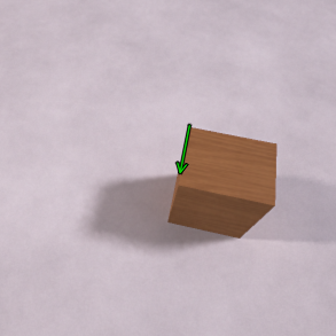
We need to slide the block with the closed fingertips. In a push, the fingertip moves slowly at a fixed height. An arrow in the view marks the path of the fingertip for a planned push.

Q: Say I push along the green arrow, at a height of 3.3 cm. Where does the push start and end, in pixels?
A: From (189, 125) to (180, 172)

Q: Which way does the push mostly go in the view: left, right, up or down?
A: down

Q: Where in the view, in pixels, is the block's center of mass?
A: (216, 187)

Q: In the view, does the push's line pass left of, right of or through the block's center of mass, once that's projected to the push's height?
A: Left of it

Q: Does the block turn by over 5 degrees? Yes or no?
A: Yes
